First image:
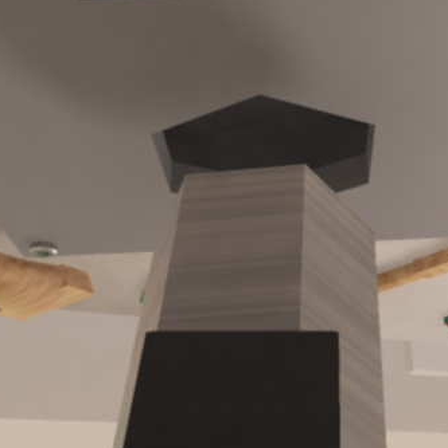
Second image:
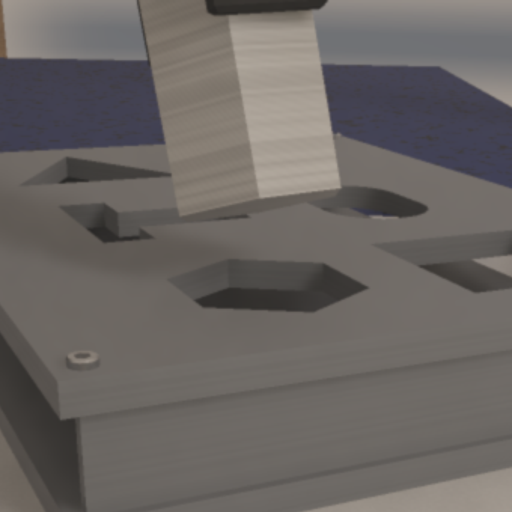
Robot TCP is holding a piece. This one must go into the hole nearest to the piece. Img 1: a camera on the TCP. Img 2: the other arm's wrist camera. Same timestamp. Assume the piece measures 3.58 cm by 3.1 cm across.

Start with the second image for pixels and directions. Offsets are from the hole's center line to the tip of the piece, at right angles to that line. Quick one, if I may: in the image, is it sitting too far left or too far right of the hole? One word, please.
left
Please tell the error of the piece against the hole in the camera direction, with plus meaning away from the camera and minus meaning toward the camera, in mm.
+1.2 mm
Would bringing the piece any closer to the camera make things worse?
No
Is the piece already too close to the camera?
No
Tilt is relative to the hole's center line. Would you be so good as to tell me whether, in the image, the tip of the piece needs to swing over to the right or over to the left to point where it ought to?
It needs to swing 11° over to the left.
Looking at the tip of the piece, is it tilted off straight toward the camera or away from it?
Toward
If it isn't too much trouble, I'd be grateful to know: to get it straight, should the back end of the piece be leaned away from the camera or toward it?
Toward
